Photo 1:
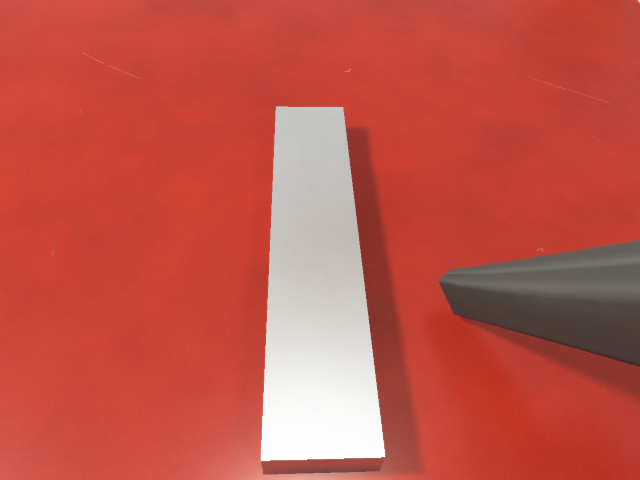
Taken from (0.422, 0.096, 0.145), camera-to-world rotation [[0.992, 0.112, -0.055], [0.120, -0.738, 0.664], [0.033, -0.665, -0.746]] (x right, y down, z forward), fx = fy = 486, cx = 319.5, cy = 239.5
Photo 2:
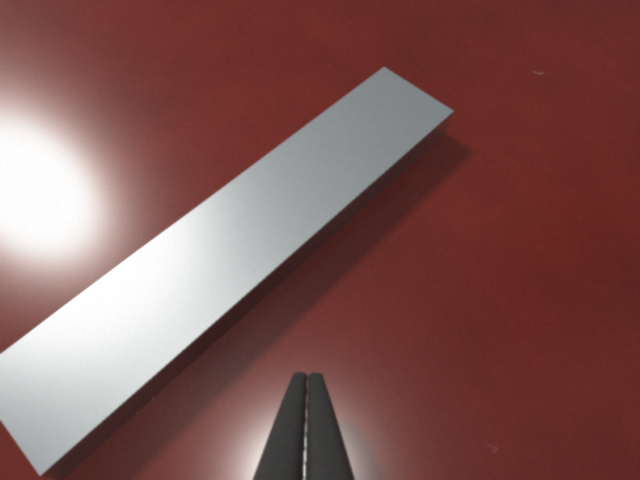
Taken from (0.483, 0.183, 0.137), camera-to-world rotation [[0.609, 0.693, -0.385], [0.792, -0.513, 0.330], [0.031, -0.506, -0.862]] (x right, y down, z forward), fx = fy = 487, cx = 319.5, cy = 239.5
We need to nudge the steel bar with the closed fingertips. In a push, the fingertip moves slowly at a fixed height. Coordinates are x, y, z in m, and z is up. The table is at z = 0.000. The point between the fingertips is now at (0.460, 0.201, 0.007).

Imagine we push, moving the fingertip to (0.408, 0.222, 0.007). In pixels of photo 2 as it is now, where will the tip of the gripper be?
(262, 220)

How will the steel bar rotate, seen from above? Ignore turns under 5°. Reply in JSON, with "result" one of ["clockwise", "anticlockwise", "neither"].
{"result": "neither"}
